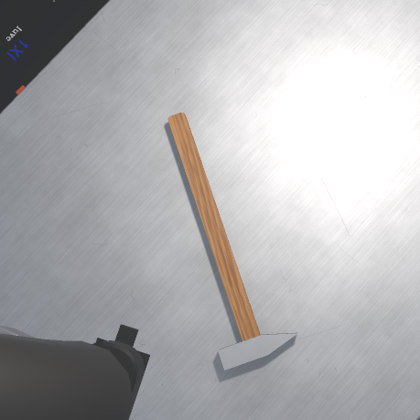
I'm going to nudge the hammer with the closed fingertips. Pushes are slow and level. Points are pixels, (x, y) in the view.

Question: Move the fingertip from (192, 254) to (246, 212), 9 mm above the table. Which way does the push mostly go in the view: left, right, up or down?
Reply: right

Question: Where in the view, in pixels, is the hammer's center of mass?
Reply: (245, 327)

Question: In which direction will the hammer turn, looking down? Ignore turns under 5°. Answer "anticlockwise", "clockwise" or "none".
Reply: clockwise
